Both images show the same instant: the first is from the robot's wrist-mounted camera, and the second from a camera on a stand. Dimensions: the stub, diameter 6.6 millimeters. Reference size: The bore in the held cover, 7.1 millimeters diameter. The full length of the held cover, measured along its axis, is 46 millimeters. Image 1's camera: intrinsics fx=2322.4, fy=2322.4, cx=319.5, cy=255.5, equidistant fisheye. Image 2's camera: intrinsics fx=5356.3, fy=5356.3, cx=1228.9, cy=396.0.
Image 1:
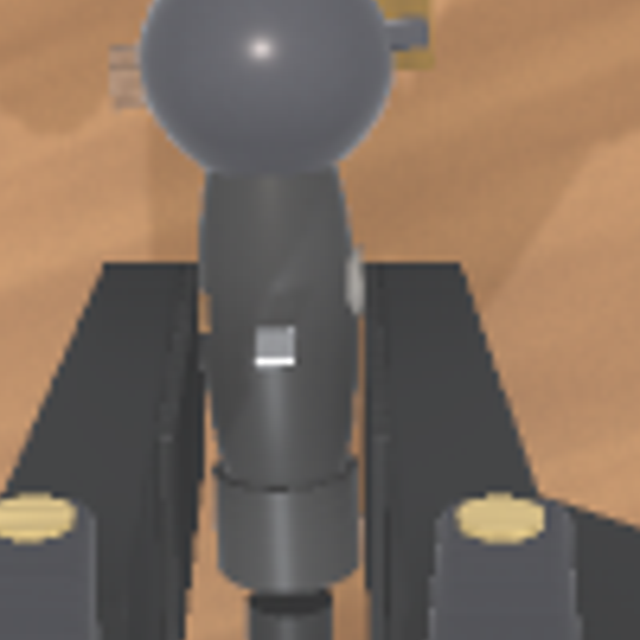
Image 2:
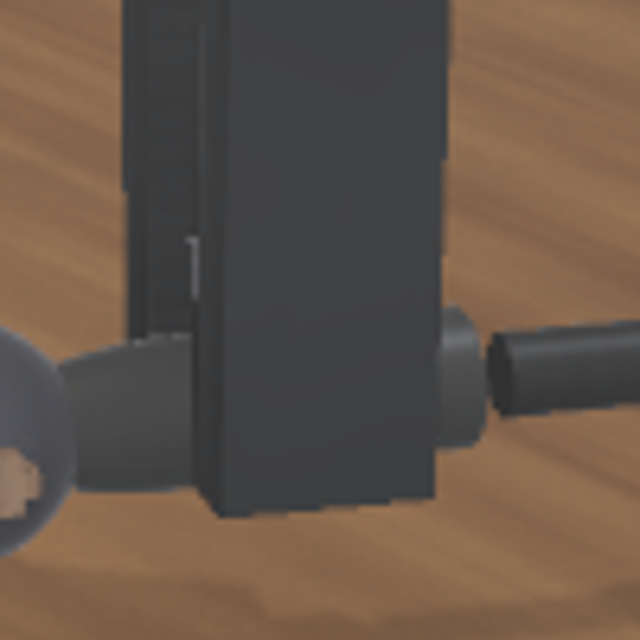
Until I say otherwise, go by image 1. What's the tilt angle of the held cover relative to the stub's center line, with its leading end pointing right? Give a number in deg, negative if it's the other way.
1.7
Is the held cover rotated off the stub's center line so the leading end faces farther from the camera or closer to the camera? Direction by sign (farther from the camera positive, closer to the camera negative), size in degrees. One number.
-1.5
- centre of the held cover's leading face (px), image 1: [289, 566]
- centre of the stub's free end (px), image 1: [290, 598]
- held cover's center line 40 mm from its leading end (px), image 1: [265, 38]
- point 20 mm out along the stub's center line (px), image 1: [287, 348]
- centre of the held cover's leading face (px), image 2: [465, 375]
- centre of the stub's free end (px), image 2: [500, 375]
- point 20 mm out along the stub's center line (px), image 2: [240, 399]
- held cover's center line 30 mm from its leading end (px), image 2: [71, 426]
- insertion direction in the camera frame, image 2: [0.90, -0.09, 0.43]
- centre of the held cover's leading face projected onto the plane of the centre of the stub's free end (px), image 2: [500, 372]
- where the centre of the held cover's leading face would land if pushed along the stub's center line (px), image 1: [290, 599]
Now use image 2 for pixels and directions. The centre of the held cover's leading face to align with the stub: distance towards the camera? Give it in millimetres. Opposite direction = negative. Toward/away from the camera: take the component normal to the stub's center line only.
0
